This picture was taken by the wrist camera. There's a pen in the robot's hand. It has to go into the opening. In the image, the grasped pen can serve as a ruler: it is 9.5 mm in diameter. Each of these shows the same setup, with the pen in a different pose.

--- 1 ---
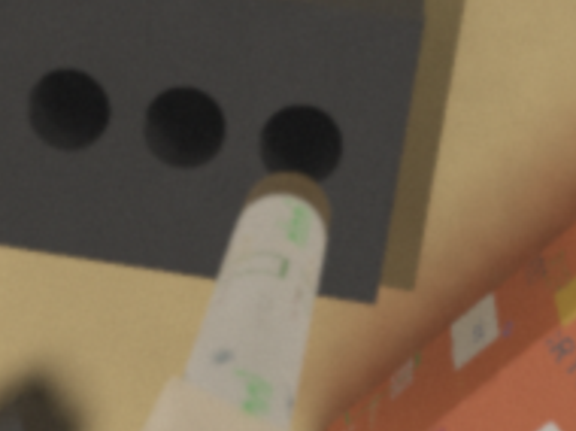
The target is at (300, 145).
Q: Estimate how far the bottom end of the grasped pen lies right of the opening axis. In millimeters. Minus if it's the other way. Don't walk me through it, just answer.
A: 0
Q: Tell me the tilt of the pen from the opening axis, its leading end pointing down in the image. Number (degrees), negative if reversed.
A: 0
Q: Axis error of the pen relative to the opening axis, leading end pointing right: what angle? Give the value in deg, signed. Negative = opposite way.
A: 1
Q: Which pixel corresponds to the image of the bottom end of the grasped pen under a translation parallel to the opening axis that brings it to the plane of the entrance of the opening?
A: (297, 167)
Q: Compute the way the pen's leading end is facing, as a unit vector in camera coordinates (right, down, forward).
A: [0.10, -0.34, 0.94]

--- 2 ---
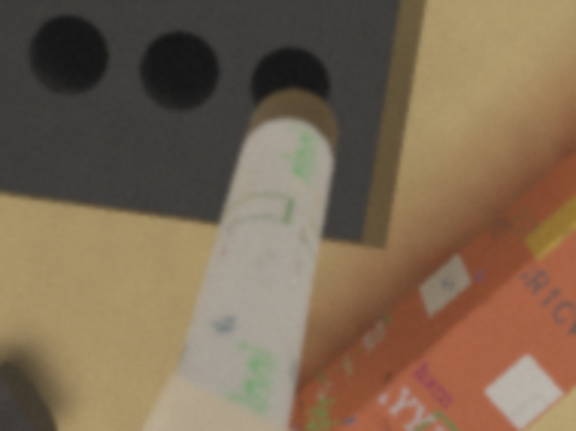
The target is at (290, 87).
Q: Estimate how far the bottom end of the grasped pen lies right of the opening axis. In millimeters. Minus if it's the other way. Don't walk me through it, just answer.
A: 0
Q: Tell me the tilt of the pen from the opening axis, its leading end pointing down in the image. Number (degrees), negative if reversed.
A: -11
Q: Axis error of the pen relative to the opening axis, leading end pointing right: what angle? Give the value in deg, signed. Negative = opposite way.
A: 5
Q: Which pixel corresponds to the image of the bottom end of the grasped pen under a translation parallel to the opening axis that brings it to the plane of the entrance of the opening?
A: (289, 88)
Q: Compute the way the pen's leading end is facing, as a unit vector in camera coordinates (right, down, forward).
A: [0.11, -0.43, 0.90]

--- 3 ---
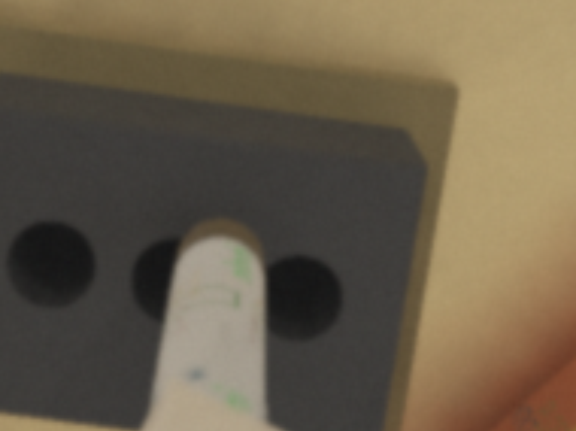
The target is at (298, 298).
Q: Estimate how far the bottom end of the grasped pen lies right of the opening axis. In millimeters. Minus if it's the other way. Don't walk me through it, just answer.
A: -9
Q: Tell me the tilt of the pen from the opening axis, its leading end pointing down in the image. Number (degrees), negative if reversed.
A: 0
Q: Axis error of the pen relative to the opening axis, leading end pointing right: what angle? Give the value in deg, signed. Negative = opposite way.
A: 1
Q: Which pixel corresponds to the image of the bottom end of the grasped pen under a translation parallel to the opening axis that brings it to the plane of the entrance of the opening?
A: (220, 253)
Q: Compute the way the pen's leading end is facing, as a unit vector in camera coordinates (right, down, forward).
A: [0.02, -0.28, 0.96]

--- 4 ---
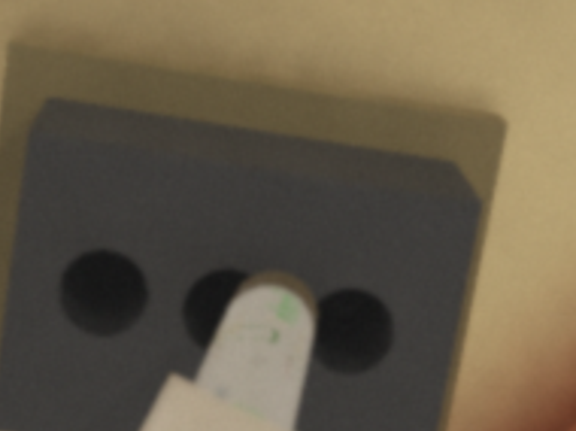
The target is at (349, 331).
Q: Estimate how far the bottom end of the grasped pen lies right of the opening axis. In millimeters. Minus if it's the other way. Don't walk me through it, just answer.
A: -9
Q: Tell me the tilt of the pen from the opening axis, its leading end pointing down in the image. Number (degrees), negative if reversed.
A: 3
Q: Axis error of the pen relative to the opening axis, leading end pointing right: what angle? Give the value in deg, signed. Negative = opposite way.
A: 5
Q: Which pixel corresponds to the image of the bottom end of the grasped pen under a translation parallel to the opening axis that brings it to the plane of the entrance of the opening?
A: (273, 307)
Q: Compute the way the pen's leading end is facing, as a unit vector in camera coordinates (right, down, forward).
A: [0.09, -0.21, 0.97]

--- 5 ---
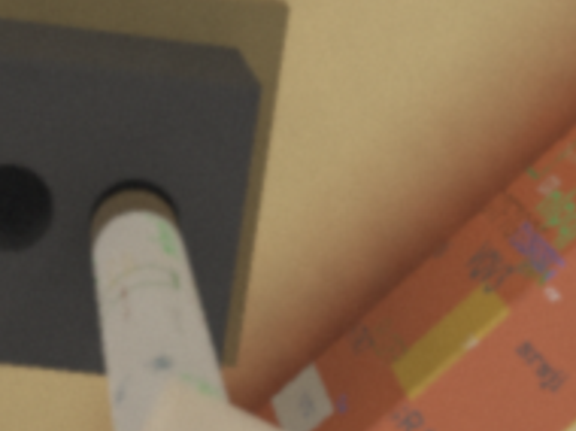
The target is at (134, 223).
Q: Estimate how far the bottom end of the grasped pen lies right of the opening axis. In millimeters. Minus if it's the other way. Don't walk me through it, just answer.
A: 0
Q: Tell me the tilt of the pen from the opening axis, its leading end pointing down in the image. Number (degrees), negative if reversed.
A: 0
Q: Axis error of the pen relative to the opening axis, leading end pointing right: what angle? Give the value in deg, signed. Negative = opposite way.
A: 0
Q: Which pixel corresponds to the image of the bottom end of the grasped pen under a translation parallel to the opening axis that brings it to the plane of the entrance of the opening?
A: (132, 224)
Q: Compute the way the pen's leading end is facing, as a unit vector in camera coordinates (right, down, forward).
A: [-0.09, -0.31, 0.95]

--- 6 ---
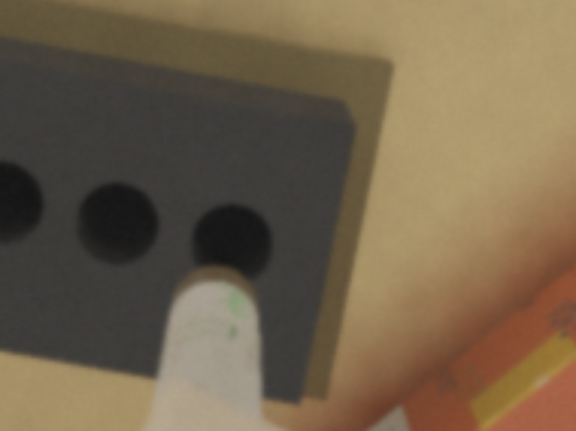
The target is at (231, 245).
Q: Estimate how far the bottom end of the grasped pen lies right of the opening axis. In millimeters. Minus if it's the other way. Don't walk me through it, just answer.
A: -2
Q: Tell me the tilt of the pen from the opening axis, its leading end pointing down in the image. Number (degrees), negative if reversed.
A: 2
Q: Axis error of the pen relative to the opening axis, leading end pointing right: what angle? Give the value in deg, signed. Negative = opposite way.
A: 0
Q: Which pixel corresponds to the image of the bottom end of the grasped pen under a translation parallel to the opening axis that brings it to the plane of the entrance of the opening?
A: (216, 271)
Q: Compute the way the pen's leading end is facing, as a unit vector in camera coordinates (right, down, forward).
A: [0.01, -0.22, 0.98]

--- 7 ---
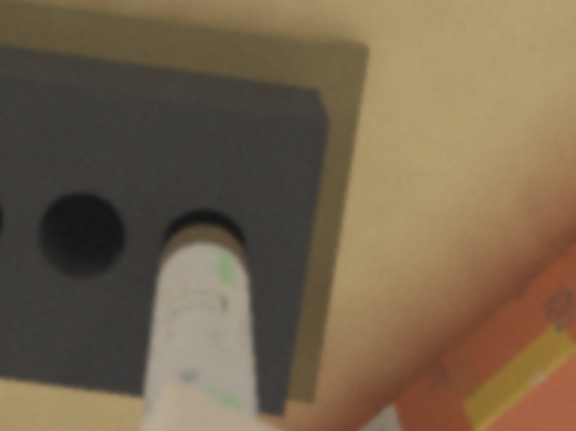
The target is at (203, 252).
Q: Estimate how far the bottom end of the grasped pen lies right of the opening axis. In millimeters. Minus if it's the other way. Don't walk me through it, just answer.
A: 0
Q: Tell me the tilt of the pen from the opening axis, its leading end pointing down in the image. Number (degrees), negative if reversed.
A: 0
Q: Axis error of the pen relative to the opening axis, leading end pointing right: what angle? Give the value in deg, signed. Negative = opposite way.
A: 0
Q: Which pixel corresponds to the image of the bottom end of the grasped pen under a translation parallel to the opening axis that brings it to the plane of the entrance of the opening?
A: (203, 252)
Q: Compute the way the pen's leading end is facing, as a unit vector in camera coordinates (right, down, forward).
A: [0.00, -0.27, 0.96]

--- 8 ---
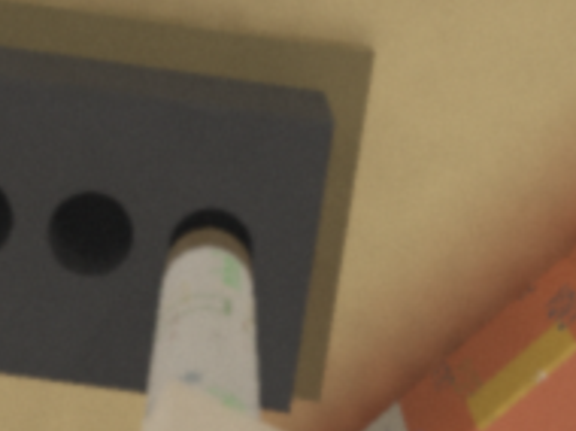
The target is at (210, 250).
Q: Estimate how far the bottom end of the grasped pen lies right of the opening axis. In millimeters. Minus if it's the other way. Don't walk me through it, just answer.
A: 0
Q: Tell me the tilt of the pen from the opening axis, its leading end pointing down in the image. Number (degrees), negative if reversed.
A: 0
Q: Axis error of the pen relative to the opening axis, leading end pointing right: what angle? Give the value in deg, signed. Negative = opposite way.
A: 0
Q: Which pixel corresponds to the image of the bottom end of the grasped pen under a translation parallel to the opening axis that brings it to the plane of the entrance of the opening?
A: (209, 250)
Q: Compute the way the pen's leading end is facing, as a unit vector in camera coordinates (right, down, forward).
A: [0.00, -0.27, 0.96]
